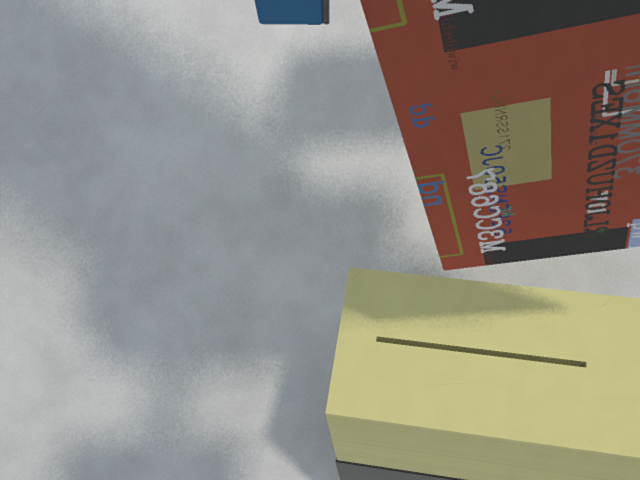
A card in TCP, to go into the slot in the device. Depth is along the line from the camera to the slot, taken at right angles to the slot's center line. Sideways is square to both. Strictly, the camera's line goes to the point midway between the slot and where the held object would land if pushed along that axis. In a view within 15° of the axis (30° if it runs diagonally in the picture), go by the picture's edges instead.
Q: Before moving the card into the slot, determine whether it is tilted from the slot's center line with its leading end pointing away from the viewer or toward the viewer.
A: Away

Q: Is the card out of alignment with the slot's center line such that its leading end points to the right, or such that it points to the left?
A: Right

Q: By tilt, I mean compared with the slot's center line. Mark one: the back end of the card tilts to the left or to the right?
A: left

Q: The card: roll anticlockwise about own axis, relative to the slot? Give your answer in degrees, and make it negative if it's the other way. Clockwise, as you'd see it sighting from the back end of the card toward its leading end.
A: 9

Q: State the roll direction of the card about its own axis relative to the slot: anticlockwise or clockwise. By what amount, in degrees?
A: Anticlockwise, 9°
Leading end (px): x=583, y=252
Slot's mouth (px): x=478, y=351
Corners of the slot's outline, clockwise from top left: x=379, y=336, x=583, y=361, x=583, y=367, x=378, y=341
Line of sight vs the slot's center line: 23°
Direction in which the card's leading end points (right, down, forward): [0.29, 0.48, 0.83]
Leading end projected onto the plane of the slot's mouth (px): x=531, y=357
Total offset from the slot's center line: 13.5 mm
